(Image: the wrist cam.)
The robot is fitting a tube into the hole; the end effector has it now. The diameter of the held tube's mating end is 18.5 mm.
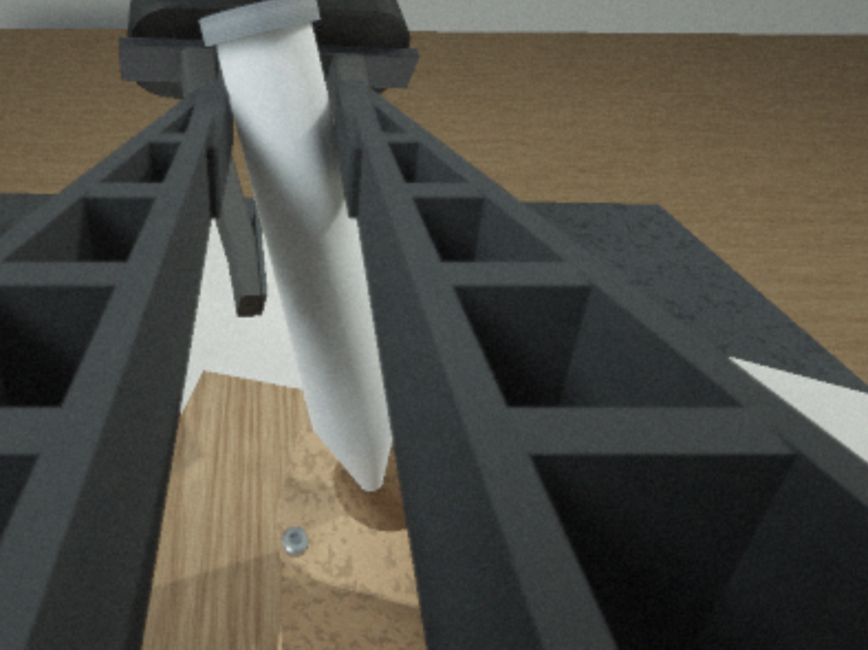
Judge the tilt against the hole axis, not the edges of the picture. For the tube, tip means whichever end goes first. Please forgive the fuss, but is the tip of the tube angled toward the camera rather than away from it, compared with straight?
Yes

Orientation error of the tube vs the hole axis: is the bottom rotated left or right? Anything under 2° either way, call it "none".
right

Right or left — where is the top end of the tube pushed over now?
It is pushed over to the left.

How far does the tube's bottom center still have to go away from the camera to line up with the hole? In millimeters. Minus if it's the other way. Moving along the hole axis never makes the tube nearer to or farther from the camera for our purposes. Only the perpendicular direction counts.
4

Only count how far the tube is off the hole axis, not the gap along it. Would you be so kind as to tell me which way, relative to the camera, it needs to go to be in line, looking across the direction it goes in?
Away from the camera
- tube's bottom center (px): [371, 482]
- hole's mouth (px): [381, 482]
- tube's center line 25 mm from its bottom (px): [345, 376]
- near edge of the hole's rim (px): [378, 530]
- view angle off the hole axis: 38°
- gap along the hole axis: 4 mm
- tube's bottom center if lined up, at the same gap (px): [382, 469]
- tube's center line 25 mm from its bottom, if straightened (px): [378, 392]
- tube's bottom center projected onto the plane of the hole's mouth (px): [370, 496]
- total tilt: 18°
